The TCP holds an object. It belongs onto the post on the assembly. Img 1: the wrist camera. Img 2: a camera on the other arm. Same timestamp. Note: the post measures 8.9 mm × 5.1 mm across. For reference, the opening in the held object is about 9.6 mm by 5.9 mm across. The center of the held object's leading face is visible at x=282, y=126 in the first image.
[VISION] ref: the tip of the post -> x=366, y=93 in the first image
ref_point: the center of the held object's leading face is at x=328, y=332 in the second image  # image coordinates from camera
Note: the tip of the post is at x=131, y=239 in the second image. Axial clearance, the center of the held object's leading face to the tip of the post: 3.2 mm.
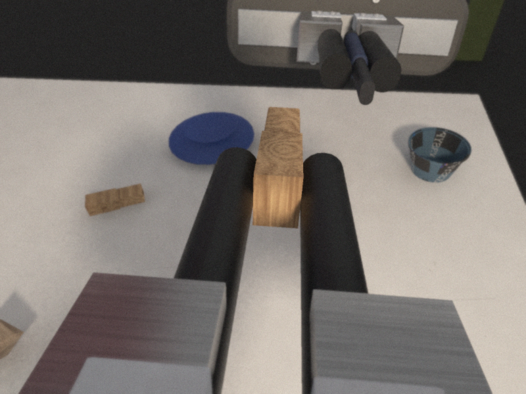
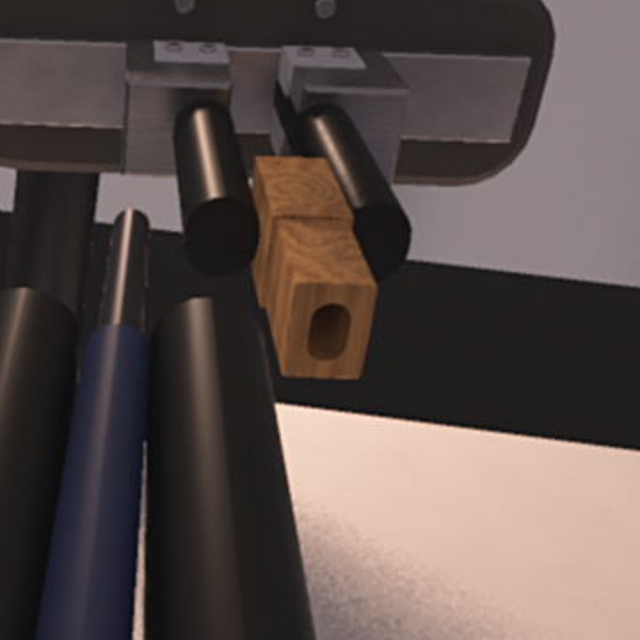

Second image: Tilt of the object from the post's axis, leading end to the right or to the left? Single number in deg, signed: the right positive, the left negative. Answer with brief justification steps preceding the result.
Leading end at x=328, y=332
50 mm back along its center line: x=286, y=204
If it were straight, that would be at x=298, y=205
The difference has a component of 12.6 px to the left
At about 5.49 px/mm, that's 12.6 / 5.49 = 2.3 mm
Its back end leans asin(2.3 / 50) = 3° that way, so its leading end points to the right
=> 3
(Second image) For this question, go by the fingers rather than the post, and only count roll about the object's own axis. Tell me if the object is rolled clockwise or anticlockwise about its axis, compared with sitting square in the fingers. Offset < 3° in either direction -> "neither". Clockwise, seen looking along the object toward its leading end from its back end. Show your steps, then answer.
Across its leading end, its midline runs from x=287, y=330 to x=369, y=334
Square in the fingers, that would run from x=287, y=330 to x=369, y=334
So it's rolled about 0°
=> neither
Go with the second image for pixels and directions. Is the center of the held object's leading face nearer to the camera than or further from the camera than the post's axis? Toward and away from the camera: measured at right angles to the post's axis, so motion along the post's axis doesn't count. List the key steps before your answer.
The second image: leading end at x=328, y=332, post at x=131, y=239
The first image: leading end at x=282, y=126, post at x=366, y=93
Let g be the gap along the axis, d the offset away from the second image's camera, and s the offset to the right in the second image
s ≈ 26.6 mm
In the second image it looks -10.4 mm out along the axis: 0.4 g - 0.89 d + 0.21 s = -10.4
In the first image it looks 0.6 mm out along the axis: 0.33 g + 0.76 d - 0.56 s = 0.6
Solving: g = 2.7 mm, d = 19.2 mm
=> Further
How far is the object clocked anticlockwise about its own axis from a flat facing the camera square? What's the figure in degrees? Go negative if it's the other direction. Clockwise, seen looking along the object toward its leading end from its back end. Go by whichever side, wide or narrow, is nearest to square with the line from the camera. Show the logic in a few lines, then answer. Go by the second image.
Across its leading end, its midline runs from x=287, y=330 to x=369, y=334
Square to the camera, that would run from x=289, y=345 to x=368, y=319
So it's rolled about 24° anticlockwise
=> 24
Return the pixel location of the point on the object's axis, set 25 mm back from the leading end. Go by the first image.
x=280, y=156
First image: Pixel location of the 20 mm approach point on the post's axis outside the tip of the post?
x=373, y=113
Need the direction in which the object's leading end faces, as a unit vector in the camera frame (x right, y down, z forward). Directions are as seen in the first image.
[0.07, -0.55, 0.83]
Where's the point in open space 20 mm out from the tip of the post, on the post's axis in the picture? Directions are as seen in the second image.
x=136, y=187
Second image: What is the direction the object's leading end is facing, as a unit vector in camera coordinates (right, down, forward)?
[-0.05, 0.54, -0.84]
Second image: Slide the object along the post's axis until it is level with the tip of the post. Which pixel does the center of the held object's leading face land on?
x=331, y=343
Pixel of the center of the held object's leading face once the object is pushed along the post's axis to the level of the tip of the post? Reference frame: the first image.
x=283, y=123
